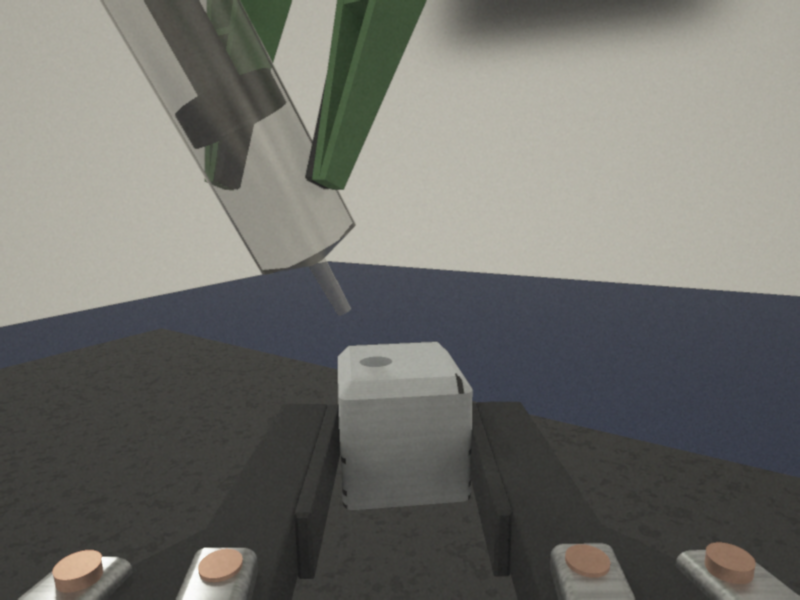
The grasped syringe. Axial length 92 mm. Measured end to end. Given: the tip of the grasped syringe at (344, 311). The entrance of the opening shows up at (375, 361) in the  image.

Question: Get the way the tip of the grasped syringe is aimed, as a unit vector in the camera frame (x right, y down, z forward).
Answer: [0.44, 0.85, 0.30]
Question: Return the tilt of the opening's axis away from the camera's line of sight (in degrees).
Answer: 71
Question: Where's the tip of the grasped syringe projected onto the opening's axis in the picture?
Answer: (374, 320)
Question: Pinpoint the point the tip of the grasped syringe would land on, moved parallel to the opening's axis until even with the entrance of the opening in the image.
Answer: (345, 349)
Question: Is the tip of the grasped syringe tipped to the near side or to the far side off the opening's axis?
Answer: far side
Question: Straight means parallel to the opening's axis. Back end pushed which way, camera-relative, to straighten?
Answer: Away from the camera.
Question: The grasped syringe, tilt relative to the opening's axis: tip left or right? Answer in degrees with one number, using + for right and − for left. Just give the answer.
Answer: 26
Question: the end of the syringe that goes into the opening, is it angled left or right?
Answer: right
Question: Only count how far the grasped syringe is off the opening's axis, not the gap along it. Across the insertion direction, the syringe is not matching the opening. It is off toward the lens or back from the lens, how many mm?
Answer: Back from the lens, 8.1 mm.
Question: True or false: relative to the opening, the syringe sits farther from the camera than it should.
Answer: True
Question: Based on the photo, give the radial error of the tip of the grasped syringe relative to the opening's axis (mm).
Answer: 9.9
